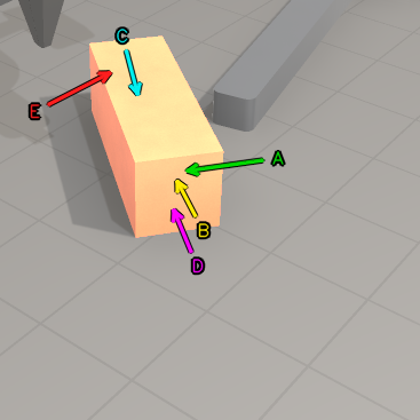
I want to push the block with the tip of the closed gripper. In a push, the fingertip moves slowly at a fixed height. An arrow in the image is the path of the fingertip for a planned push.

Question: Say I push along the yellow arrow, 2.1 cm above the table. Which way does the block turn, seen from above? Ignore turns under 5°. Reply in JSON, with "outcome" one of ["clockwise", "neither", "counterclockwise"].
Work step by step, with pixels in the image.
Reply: The push goes from (195, 215) to (177, 181).
In the image, it goes mostly up.
The center of mass is at (150, 128).
The push's line passes through the center of mass.
Pushing up, through the center of mass, slides it with almost no turn.
Answer: {"outcome": "neither"}
